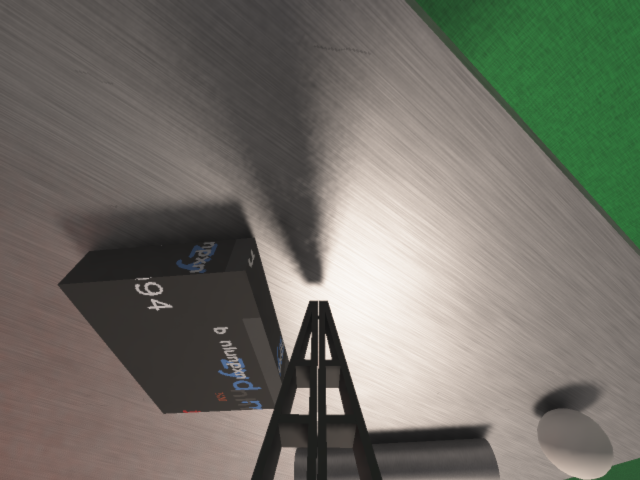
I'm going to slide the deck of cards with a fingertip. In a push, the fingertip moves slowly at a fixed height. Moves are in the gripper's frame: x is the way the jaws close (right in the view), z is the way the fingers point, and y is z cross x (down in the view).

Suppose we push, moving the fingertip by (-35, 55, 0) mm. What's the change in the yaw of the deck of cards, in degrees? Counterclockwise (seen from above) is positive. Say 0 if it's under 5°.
-24

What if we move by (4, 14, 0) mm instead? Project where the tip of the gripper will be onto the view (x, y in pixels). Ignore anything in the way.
(327, 329)

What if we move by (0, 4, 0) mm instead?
(318, 314)

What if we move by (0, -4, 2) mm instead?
(318, 299)

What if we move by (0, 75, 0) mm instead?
(317, 397)

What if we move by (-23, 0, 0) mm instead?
(264, 308)

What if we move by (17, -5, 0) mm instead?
(359, 301)
